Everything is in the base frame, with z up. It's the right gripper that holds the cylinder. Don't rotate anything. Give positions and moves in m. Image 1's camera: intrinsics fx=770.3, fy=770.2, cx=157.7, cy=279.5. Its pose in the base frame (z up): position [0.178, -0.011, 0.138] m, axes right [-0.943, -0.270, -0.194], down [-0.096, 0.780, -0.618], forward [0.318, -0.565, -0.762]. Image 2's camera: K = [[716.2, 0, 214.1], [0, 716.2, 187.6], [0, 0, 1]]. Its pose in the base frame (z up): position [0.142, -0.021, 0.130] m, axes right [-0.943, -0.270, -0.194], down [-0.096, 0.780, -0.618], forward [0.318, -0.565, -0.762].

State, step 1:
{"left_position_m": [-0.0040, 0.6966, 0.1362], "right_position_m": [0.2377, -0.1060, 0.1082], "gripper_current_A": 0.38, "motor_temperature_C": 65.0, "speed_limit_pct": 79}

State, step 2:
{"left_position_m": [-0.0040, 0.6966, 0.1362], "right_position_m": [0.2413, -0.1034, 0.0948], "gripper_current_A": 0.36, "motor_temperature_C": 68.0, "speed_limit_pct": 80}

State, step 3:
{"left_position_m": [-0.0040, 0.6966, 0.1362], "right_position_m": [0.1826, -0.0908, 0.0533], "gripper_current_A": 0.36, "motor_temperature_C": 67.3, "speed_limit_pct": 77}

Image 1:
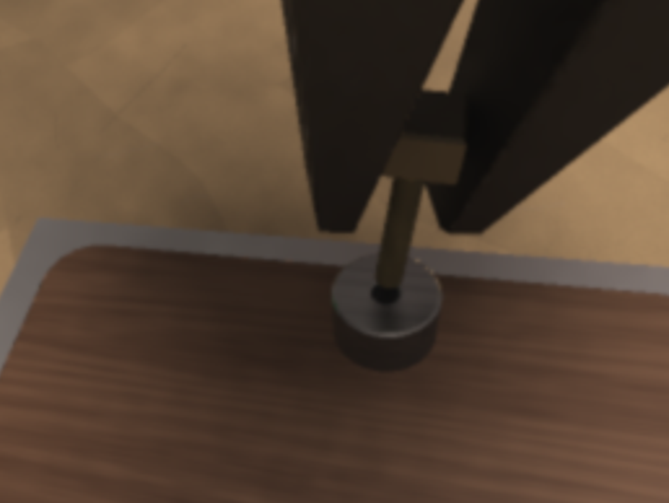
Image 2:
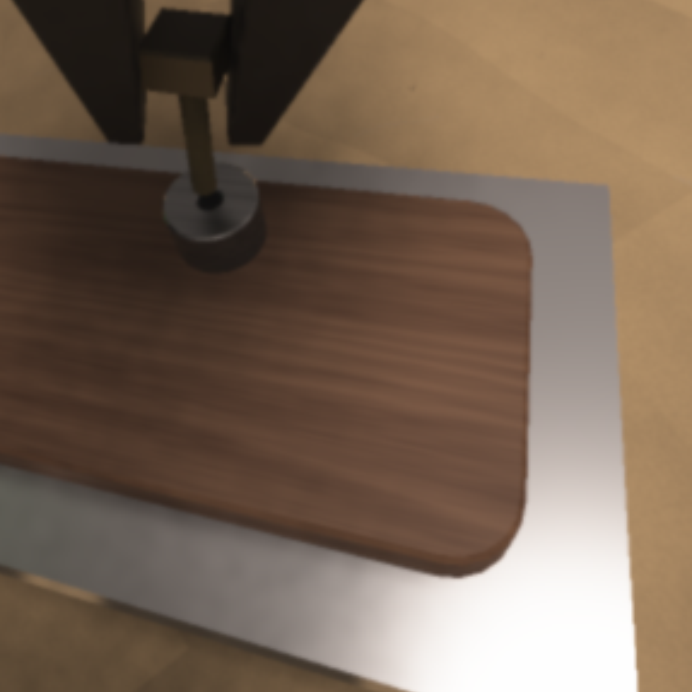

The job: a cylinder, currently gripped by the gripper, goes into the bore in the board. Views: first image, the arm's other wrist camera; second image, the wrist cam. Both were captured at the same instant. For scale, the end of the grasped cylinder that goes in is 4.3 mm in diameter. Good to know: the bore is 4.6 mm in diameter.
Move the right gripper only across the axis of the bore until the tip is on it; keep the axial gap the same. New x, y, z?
[0.1830, -0.0918, 0.0533]
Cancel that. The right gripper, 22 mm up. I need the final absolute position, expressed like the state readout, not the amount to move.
[0.1826, -0.0908, 0.0753]
